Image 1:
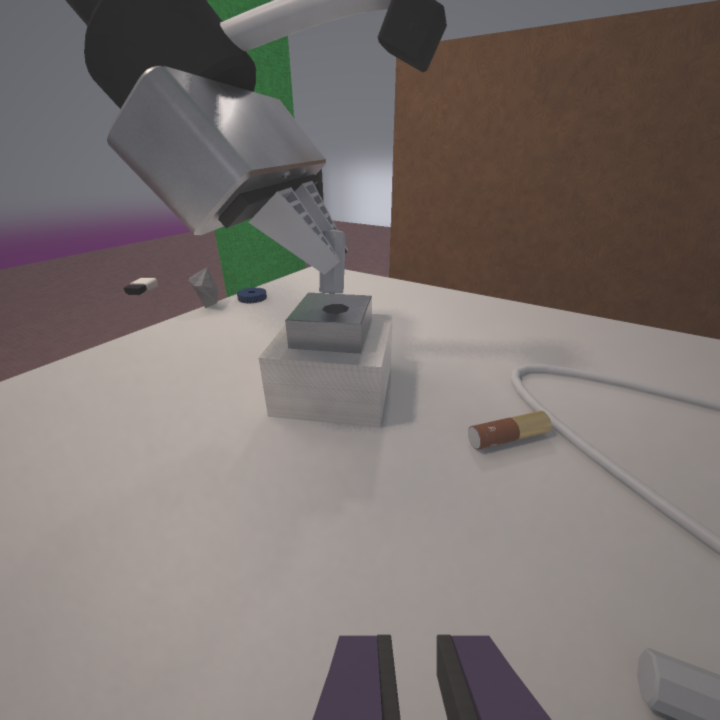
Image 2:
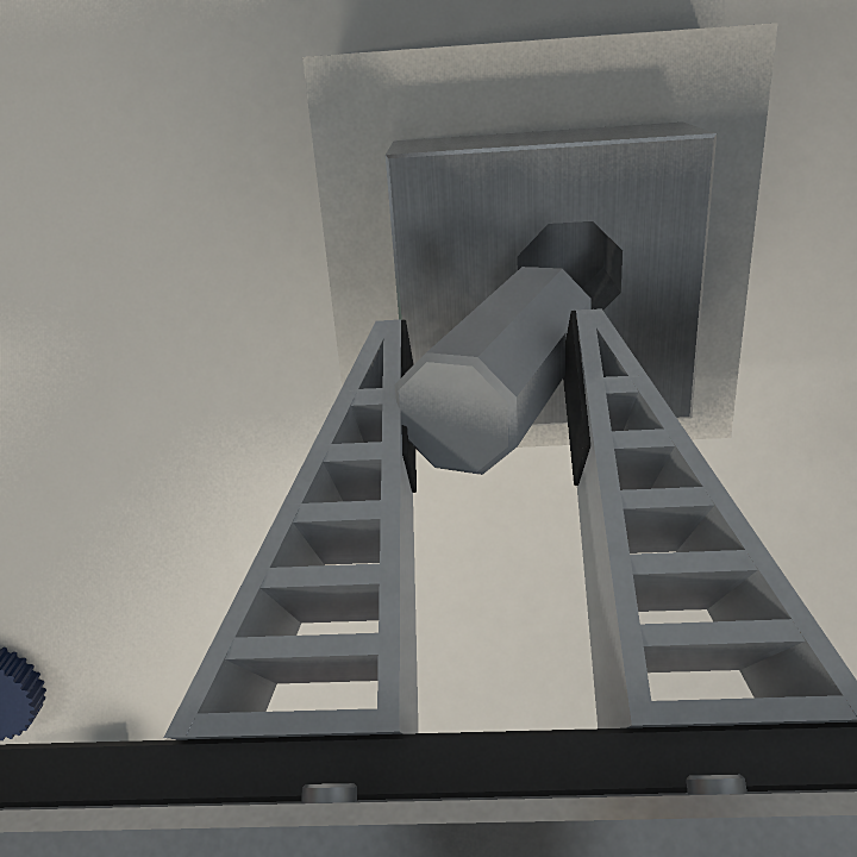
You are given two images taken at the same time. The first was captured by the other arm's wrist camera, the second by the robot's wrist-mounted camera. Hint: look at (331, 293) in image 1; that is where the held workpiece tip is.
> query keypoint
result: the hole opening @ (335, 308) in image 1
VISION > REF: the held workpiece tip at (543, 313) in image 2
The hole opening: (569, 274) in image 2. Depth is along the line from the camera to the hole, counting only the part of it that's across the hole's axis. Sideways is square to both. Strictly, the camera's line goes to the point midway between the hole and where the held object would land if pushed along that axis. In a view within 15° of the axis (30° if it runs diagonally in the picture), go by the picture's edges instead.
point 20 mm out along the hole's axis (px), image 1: (334, 279)
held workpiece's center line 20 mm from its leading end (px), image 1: (332, 261)
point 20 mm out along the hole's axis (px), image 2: (588, 311)
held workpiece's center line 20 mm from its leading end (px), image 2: (503, 360)
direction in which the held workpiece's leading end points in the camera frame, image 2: [0.39, -0.43, 0.81]
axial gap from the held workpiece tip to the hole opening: 9 mm
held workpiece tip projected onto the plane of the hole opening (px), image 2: (538, 297)
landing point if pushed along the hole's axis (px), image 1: (332, 305)
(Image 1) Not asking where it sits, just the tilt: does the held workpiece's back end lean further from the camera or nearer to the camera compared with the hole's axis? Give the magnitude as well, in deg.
21° further
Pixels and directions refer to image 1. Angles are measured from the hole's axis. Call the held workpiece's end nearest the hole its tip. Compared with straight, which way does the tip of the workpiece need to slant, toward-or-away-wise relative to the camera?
Away from the camera
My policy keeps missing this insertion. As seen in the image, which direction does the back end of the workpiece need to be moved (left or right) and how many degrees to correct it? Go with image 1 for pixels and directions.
Left, 4 degrees
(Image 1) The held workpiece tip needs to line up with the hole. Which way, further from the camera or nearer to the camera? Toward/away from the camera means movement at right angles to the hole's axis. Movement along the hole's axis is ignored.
nearer
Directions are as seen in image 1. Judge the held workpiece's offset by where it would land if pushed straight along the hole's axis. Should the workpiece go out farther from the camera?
No
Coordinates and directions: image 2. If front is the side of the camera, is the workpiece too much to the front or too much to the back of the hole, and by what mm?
Too much to the back, 1 mm.
